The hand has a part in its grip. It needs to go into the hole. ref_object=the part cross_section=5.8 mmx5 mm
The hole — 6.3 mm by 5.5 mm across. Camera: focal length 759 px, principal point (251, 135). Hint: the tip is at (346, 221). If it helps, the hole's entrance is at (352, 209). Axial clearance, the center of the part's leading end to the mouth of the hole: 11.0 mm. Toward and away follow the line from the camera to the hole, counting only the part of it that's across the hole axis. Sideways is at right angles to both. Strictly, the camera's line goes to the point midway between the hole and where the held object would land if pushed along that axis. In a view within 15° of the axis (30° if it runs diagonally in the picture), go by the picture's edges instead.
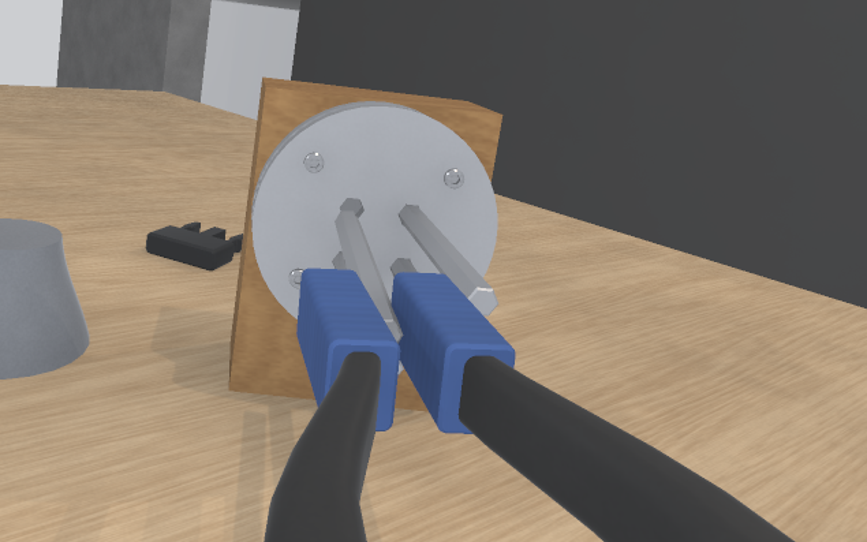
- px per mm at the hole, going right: 4.0
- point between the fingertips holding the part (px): (372, 306)
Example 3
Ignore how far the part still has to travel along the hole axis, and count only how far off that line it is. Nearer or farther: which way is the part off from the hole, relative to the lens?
Nearer
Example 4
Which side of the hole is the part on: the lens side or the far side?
the lens side
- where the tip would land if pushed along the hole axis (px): (340, 208)
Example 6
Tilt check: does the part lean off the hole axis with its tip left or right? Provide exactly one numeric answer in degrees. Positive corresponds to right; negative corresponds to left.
3
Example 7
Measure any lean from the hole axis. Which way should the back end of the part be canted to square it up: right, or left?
It should be canted right.
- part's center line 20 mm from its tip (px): (355, 246)
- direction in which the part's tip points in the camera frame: [0.04, -0.16, 0.99]
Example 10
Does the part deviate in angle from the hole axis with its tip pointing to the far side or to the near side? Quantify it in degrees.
1° to the far side
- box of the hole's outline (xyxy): [339, 197, 364, 220]
